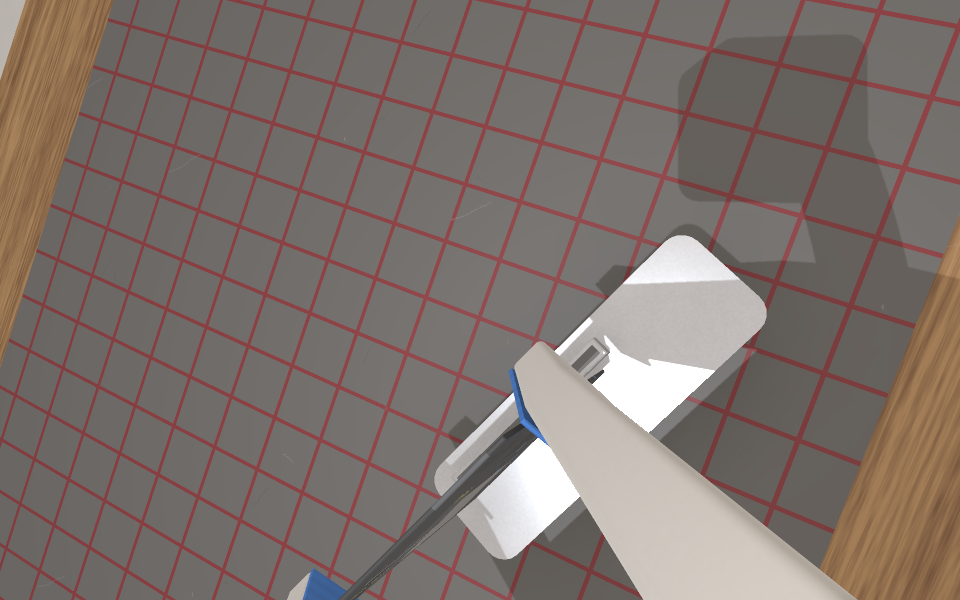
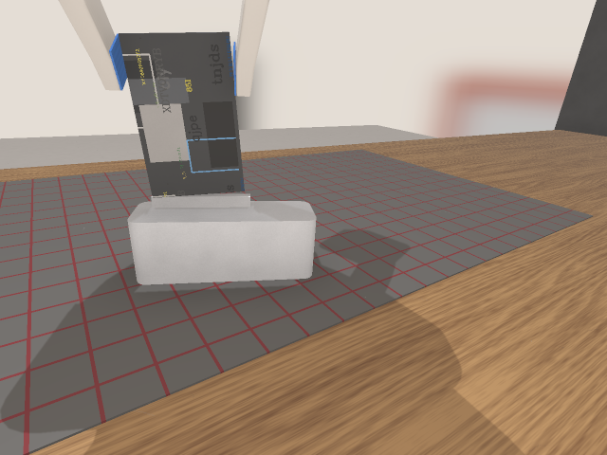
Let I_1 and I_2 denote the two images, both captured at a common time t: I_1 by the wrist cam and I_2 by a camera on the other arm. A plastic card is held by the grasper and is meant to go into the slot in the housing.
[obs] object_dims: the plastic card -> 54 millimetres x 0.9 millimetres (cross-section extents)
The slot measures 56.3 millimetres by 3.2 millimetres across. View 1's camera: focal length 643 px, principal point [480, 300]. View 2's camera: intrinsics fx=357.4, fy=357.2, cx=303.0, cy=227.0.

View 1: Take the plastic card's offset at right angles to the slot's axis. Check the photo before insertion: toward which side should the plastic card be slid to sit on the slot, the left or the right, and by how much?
The left, 4 mm
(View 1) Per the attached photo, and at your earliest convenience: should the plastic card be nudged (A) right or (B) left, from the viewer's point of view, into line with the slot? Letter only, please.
B
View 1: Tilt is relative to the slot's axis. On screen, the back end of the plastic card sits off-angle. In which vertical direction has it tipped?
Down
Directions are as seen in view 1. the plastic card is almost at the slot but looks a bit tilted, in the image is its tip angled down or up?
its tip is angled up.
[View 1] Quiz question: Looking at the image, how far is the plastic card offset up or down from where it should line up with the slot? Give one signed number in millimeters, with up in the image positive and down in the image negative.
-5 mm
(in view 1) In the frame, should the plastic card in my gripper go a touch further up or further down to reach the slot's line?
up
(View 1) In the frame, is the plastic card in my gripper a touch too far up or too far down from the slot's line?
down
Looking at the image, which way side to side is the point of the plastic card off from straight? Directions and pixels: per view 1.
Right
